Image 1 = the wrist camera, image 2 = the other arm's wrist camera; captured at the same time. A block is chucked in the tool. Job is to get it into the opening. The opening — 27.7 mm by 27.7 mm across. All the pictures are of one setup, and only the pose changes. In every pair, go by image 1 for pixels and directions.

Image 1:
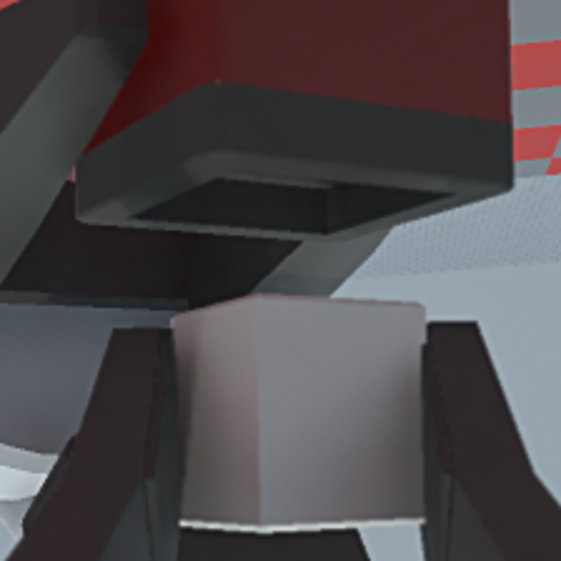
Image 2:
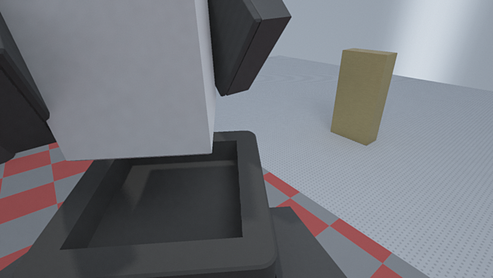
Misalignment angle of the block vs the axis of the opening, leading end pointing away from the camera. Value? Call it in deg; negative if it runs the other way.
0
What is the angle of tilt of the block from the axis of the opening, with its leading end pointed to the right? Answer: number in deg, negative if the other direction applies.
0
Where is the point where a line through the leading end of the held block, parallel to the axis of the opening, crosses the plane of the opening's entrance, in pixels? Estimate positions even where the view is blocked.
[291, 202]
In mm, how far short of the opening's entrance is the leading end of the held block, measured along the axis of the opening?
11.8 mm

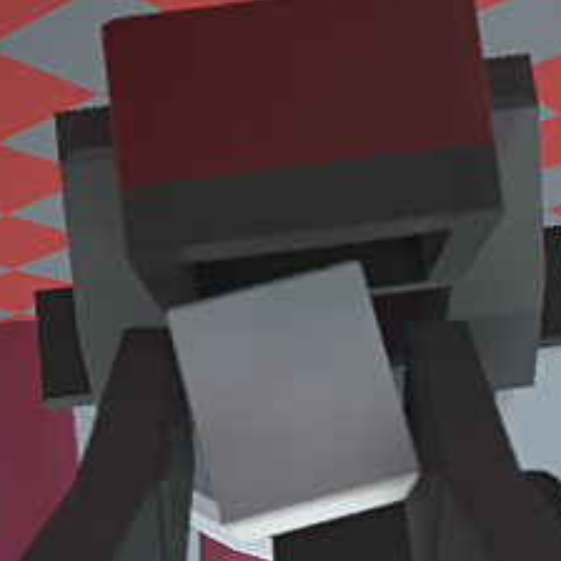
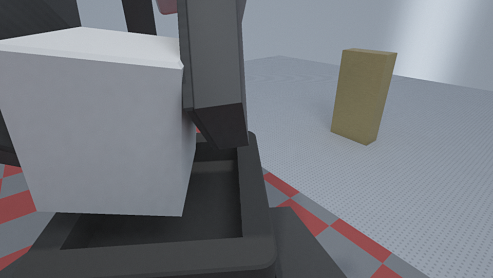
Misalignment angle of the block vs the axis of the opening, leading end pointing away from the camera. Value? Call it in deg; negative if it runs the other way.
4
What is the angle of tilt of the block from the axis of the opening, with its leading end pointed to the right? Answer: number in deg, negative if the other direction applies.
-8
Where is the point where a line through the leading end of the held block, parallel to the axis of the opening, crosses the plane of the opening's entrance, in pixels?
[262, 281]
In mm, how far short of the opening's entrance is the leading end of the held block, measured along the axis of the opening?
2.9 mm

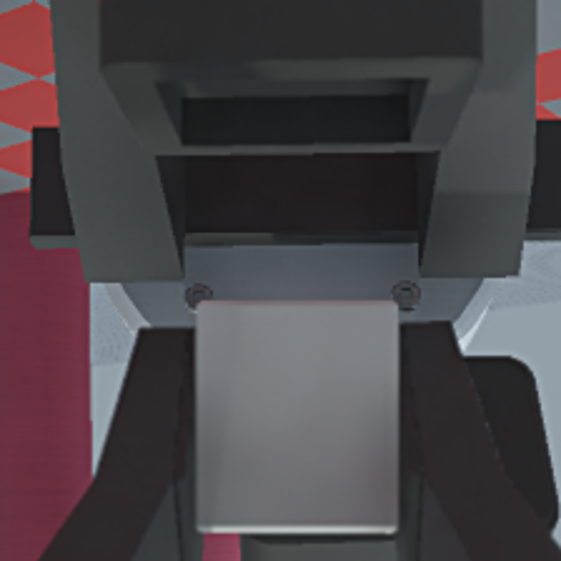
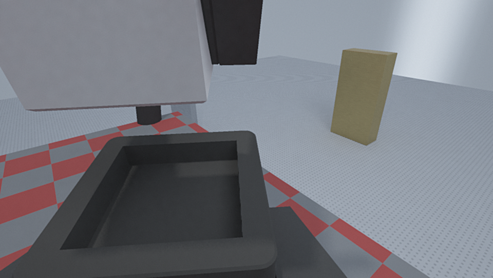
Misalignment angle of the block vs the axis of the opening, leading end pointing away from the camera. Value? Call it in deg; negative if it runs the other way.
-1
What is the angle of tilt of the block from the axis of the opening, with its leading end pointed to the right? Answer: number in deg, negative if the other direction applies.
1
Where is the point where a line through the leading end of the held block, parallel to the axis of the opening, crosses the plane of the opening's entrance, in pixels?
[295, 116]
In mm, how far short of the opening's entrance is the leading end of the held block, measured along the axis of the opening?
21.4 mm

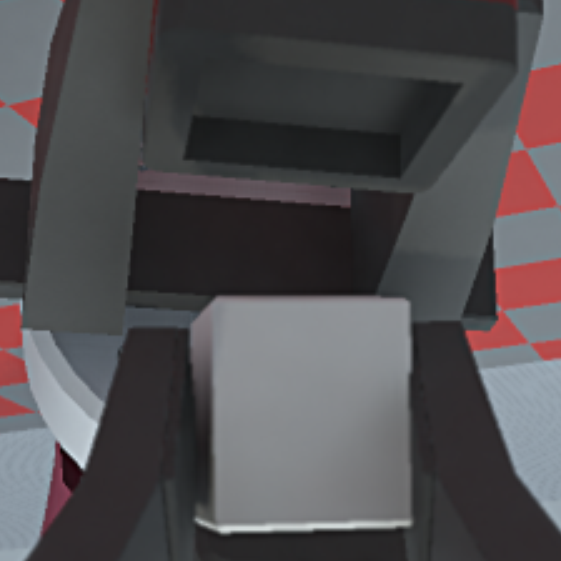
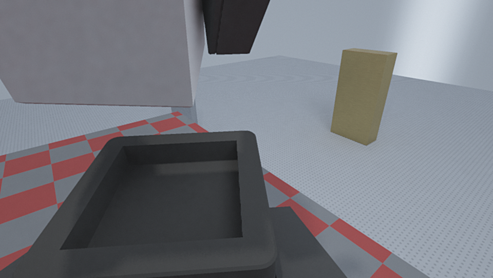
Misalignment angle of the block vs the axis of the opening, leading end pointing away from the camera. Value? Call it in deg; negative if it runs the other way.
-9
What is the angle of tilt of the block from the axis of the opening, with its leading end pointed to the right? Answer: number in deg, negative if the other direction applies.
-3
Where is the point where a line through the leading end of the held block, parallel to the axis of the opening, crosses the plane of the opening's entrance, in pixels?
[298, 120]
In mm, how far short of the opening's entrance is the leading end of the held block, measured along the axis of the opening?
22.3 mm

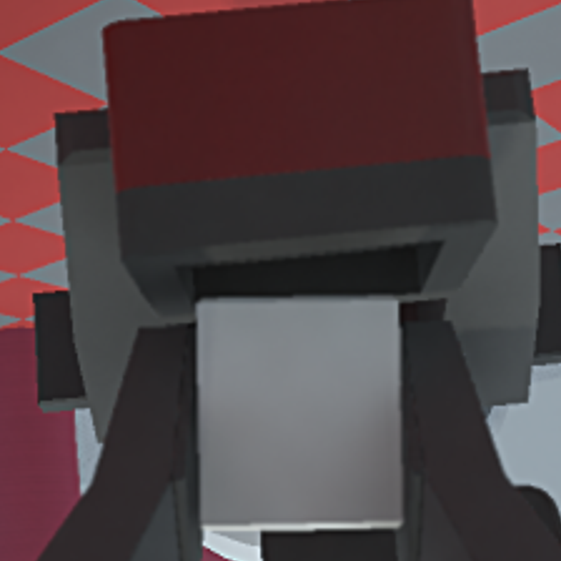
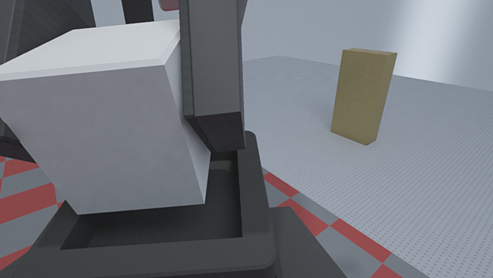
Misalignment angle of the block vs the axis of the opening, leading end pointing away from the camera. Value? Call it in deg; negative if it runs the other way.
-4
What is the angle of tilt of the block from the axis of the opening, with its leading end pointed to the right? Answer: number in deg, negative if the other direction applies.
4
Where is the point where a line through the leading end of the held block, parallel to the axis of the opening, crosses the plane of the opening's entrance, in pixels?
[291, 280]
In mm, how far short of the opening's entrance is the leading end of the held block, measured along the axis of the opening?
3.1 mm
